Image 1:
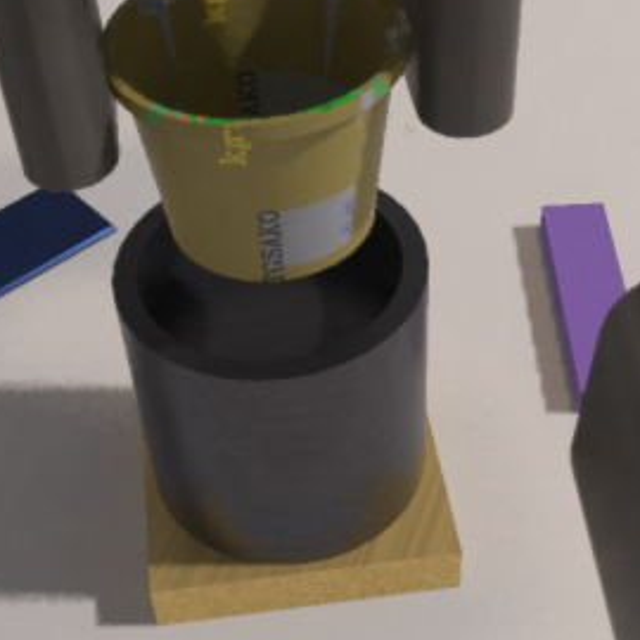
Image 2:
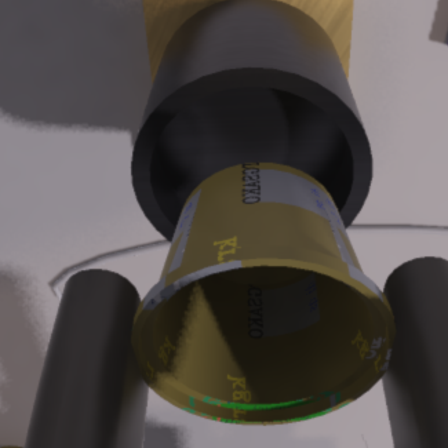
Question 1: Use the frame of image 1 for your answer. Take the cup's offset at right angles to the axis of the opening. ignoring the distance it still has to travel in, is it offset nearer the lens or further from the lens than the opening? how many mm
nearer the lens, 2.2 mm
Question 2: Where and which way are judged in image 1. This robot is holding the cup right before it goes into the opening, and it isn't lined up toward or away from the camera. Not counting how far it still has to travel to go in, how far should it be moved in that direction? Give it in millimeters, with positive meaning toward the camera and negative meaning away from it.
-2.2 mm
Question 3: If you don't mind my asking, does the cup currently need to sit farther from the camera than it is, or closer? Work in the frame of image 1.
farther
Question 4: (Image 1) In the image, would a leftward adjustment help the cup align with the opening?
Yes
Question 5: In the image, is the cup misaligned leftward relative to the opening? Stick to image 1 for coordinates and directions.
No
